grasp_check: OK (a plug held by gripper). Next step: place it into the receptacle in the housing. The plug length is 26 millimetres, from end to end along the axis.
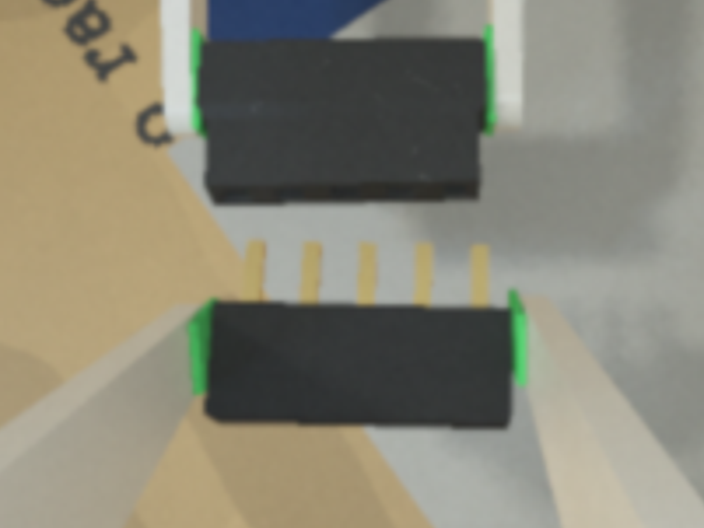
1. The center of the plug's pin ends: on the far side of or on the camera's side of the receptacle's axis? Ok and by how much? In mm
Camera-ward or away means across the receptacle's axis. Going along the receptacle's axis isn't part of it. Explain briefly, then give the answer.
Leading end at [368, 244], receptacle at [345, 193]
Gap along the axis ≈ 8.2 mm
Pushed straight in, it lands at [368, 192]
Its miss has a component of 1.5 px towards the camera
Scale that way ≈ 2.78 px/mm
Offset = 1.5 / 2.78 = 0.5 mm
So: camera's side, 0.5 mm
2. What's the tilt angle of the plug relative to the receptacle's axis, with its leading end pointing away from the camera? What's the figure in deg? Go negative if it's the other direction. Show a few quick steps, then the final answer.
If it were straight, the plug would be seen about 69° from end-on
It's seen about 73° from end-on
Its back end leans 73 - 69 = 4° away from the camera, so its leading end points towards the camera
So: -4
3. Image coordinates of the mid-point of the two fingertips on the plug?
[365, 325]
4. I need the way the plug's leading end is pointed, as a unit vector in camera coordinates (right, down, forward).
[0.02, -0.96, 0.26]
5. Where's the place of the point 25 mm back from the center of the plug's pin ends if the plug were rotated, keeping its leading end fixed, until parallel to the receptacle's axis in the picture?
[369, 416]
